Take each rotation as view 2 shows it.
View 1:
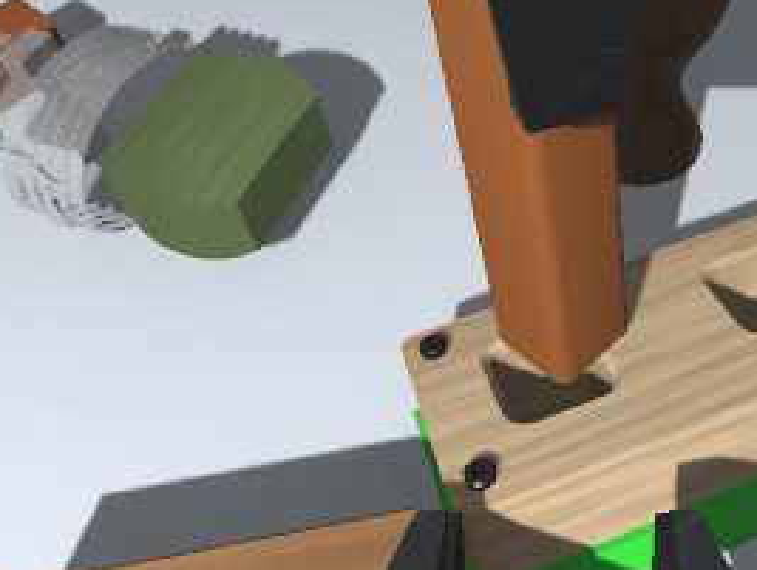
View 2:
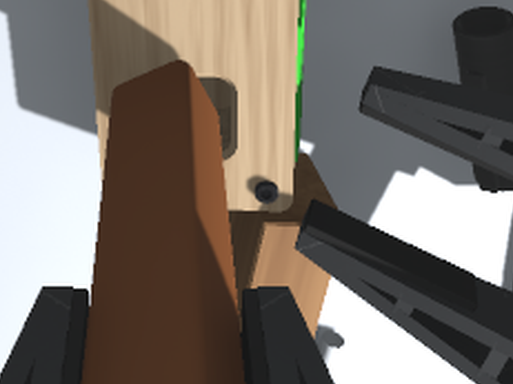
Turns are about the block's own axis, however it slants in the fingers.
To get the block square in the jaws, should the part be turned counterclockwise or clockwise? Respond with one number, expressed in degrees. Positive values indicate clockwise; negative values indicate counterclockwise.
+26
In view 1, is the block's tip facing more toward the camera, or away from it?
away
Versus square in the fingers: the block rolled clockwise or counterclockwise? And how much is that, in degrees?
counterclockwise, 26 deg
